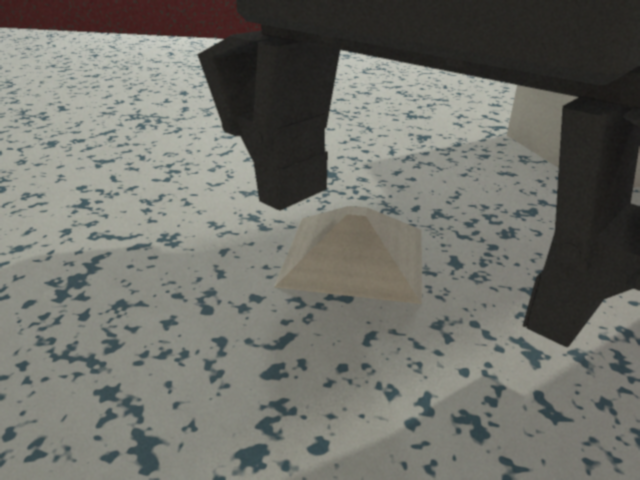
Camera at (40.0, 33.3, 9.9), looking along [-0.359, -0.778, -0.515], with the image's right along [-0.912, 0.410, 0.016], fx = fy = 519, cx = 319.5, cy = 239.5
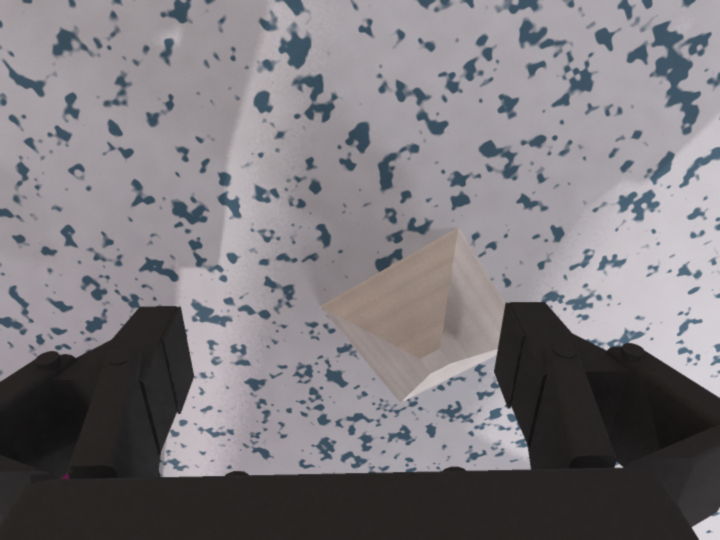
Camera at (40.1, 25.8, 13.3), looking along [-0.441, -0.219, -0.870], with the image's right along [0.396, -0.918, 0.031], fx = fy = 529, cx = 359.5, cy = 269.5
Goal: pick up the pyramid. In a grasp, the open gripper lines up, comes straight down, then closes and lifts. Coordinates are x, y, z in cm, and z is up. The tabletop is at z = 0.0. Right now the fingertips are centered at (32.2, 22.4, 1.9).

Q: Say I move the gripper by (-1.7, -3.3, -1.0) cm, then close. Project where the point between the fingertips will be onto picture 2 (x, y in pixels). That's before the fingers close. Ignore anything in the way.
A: (422, 393)

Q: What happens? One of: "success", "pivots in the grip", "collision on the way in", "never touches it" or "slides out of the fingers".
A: slides out of the fingers
